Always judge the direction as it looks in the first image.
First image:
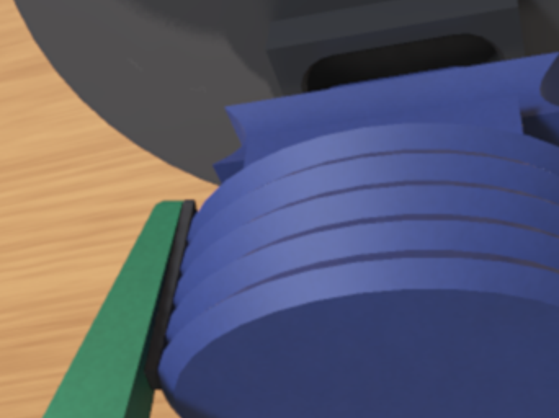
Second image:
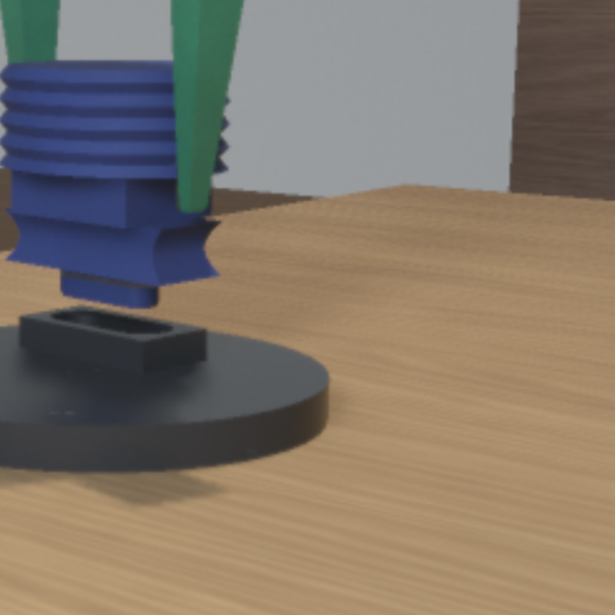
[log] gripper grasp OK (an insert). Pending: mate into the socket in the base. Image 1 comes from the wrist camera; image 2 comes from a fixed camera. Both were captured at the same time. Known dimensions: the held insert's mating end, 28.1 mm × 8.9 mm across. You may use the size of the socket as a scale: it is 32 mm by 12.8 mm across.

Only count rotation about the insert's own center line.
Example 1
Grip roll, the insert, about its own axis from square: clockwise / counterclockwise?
counterclockwise
